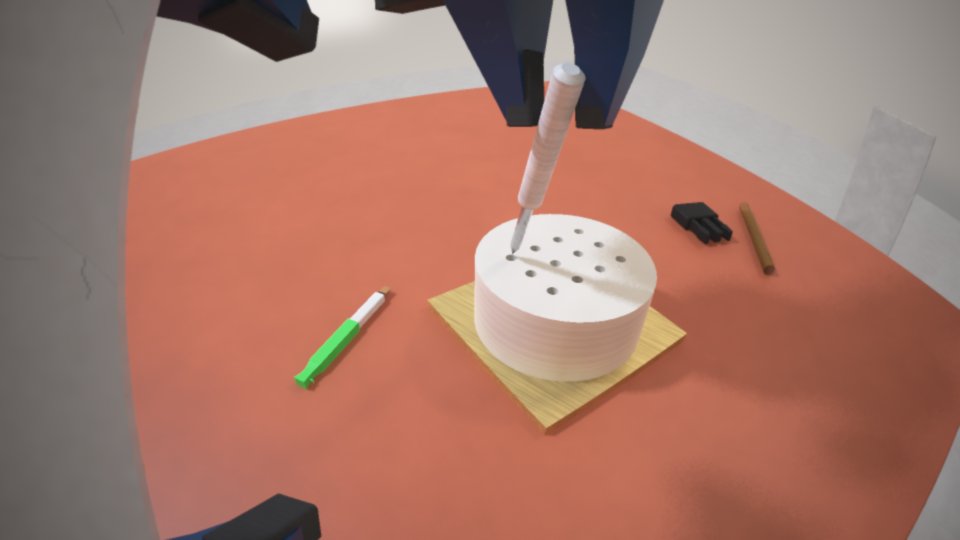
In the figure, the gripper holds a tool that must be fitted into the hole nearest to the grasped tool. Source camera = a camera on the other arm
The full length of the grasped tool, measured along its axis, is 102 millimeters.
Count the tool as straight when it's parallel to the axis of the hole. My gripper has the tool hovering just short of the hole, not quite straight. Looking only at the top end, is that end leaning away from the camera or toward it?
Toward the camera.
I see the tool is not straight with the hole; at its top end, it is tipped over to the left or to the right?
It is tipped to the right.
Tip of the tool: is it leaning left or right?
Left.
